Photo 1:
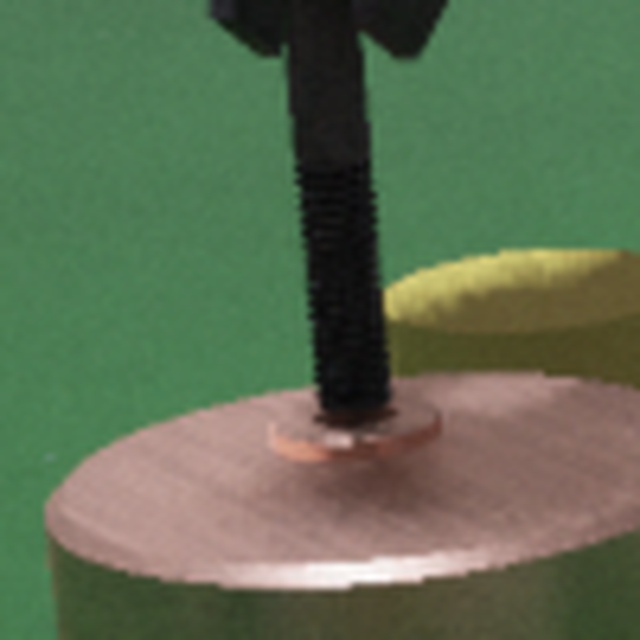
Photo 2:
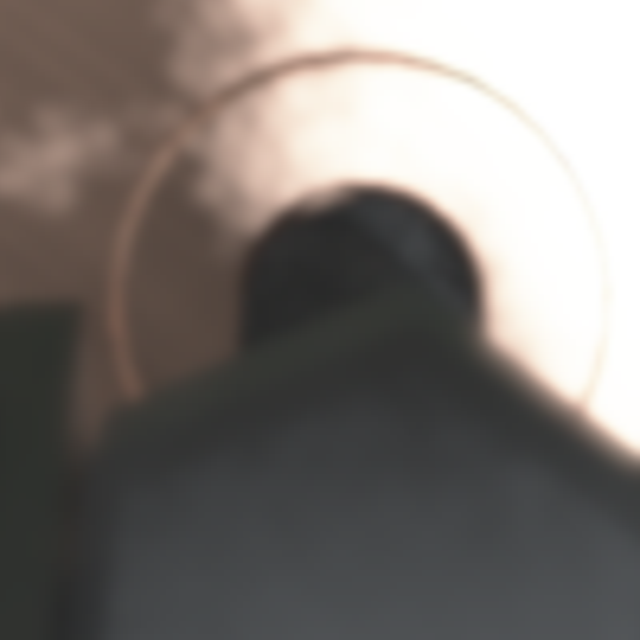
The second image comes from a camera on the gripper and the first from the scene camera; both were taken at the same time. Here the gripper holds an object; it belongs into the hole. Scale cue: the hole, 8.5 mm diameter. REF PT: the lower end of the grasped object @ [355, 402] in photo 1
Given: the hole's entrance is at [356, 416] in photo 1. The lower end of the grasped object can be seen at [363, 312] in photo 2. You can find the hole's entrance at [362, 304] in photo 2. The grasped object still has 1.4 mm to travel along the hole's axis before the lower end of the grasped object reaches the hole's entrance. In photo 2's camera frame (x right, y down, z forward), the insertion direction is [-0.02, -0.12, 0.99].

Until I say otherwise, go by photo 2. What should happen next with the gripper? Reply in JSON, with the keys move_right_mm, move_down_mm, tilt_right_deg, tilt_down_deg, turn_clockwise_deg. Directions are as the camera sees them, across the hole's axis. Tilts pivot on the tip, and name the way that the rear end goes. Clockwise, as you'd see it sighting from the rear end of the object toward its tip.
{"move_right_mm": 0.0, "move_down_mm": -0.1, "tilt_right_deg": 0, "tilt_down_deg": 0, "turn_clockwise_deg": 0}

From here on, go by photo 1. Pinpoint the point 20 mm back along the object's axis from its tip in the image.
[337, 210]

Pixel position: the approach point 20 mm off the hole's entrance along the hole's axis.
[337, 224]

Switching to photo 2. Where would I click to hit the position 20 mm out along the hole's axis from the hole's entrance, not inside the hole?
[369, 407]

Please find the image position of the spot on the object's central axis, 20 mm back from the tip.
[366, 418]

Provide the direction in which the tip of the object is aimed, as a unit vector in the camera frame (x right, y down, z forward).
[-0.02, -0.12, 0.99]

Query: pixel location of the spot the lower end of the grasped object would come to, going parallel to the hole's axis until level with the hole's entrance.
[362, 306]

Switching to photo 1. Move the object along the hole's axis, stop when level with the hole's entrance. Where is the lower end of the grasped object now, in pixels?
[356, 415]

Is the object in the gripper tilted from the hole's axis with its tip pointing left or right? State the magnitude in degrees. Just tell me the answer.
0.3 deg left

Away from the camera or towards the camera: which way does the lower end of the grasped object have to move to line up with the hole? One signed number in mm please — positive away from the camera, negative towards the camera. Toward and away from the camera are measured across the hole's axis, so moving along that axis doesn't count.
0
